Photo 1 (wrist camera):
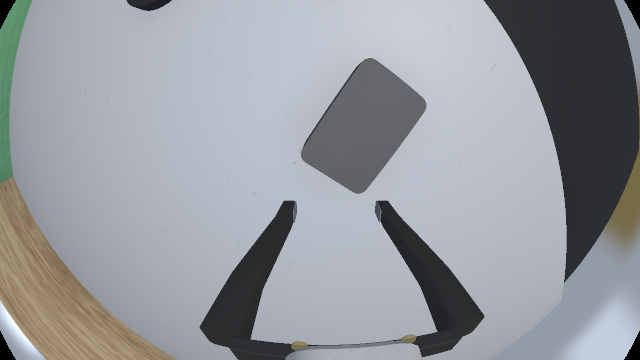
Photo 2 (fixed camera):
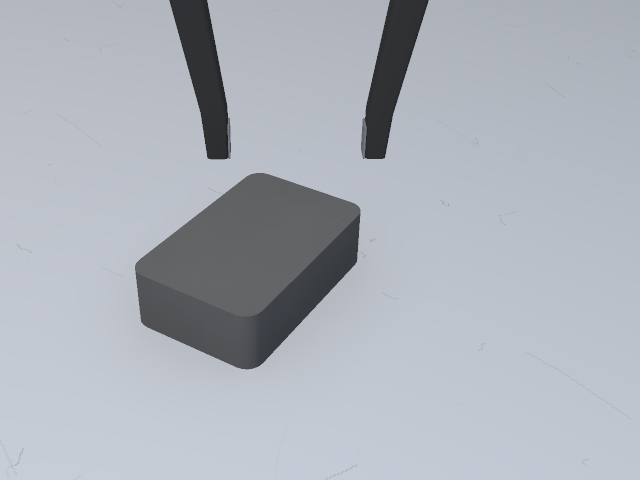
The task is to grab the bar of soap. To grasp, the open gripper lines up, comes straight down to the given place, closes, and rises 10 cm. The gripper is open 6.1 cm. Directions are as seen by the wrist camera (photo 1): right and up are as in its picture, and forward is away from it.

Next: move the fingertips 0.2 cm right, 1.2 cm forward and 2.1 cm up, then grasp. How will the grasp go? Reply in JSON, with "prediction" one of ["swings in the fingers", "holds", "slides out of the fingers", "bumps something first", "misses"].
{"prediction": "slides out of the fingers"}

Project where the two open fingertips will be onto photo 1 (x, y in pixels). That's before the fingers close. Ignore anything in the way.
(300, 178) and (374, 178)

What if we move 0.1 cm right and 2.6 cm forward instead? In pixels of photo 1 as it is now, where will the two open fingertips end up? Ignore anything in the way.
(301, 202) and (369, 202)

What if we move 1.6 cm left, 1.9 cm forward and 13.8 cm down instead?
(287, 333) and (346, 334)

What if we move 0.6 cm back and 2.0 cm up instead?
(295, 179) and (377, 180)

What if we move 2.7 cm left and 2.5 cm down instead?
(264, 236) and (341, 237)
